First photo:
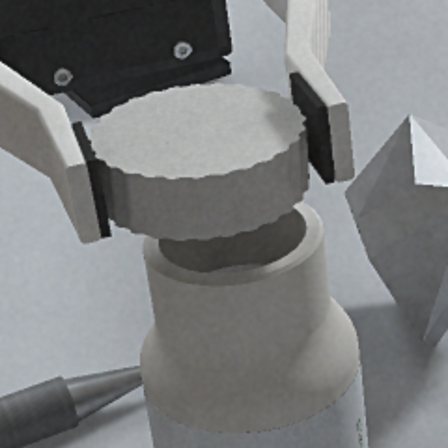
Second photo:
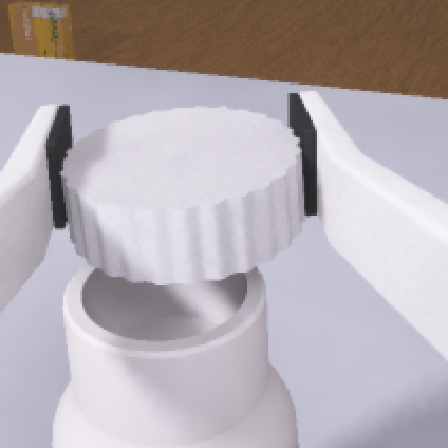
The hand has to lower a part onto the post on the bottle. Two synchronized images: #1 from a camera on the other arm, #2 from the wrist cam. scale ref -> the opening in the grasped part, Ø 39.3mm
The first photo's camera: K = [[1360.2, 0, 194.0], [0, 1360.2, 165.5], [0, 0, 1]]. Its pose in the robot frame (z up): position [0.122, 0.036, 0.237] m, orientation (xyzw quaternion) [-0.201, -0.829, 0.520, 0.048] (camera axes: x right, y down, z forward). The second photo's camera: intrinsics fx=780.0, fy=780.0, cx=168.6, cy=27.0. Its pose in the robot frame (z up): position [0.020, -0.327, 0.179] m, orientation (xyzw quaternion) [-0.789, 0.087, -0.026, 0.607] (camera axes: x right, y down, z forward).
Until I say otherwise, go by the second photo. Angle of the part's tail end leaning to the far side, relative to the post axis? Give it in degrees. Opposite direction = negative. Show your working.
Leading end at [186, 216]
10 mm back along its center line: [181, 168]
If it were straight, that would be at [183, 167]
The difference has a component of 0.0 px to the far side
At about 2.36 px/mm, that's 0.0 / 2.36 = 0.0 mm
Its tail end leans asin(0.0 / 10) = 0° that way
Answer: 0
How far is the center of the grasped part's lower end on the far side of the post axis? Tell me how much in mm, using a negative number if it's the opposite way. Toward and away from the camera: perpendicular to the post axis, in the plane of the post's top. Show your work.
The second photo: leading end at [186, 216], post at [164, 286]
The first photo: leading end at [202, 186], post at [232, 233]
Let g be the gap along the axis, d the offset away from the second photo's camera, and s the offset to the right in the second photo
s ≈ 5.2 mm
In the second photo it looks 12.1 mm out along the axis: 0.83 g + 0.55 d - 0.01 s = 12.1
In the first photo it looks 10.3 mm out along the axis: 0.87 g - 0.49 d - 0.11 s = 10.3
Solving: g = 13.5 mm, d = 1.7 mm
Answer: 1.7
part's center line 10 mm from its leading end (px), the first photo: [198, 143]
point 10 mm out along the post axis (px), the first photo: [226, 192]
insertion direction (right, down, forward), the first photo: [0.13, 0.88, 0.45]
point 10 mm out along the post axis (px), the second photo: [160, 240]
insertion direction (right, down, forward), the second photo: [0.06, 0.96, 0.26]
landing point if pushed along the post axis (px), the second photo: [190, 279]
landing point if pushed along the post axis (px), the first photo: [210, 242]
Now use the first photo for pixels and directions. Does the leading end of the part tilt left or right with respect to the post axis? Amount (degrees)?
left, 2 degrees
